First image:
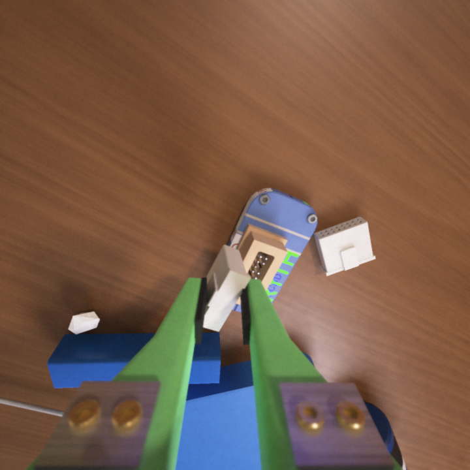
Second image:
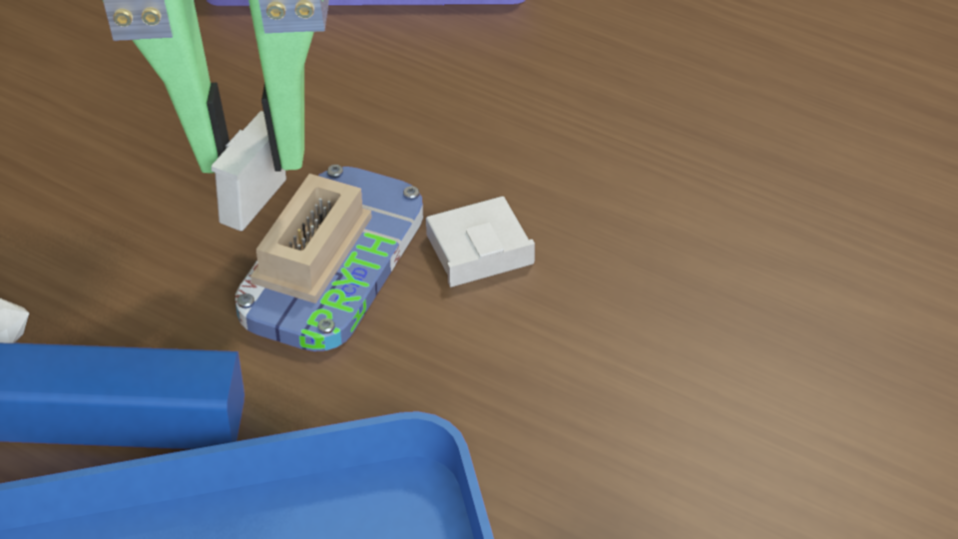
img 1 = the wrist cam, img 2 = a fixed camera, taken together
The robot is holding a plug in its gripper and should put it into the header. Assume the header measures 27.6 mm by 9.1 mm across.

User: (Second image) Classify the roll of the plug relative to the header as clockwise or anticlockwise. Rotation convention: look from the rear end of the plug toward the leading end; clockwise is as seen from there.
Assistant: Clockwise
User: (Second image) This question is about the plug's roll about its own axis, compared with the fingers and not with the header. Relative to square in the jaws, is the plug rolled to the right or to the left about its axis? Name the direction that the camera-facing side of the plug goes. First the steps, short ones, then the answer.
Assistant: Across its leading end, its midline runs from (241, 196) to (264, 205)
Square in the fingers, that would run from (239, 200) to (266, 201)
So it's rolled about 25° to the left
=> Left
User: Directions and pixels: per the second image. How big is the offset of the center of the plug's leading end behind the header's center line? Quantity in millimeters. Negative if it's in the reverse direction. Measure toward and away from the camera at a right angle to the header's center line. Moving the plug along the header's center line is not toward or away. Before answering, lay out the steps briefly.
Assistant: The second image: leading end at (252, 200), header at (309, 218)
The first image: leading end at (219, 270), header at (255, 276)
Let g be the gap along the axis, d the offset away from the second image's camera, and s the offset to the right in the second image
s ≈ -16.8 mm
In the second image it looks 7.2 mm out along the axis: 0.72 g + 0.69 d + 0.01 s = 7.2
In the first image it looks -7.3 mm out along the axis: 0.56 g - 0.82 d + 0.1 s = -7.3
Solving: g = 2.2 mm, d = 8.4 mm
=> 8.4
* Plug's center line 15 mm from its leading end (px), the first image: (222, 289)
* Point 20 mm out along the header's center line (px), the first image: (262, 302)
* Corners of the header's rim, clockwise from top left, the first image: (258, 250), (275, 256), (251, 300), (235, 295)
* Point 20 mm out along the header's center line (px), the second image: (304, 171)
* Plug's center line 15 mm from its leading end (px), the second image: (250, 165)
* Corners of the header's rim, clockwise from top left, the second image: (316, 186), (341, 193), (302, 251), (276, 243)
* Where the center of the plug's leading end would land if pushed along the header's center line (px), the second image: (253, 205)
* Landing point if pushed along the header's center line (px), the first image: (219, 268)
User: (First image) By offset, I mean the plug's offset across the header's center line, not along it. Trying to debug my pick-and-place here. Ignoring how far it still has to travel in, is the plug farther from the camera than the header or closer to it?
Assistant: Closer
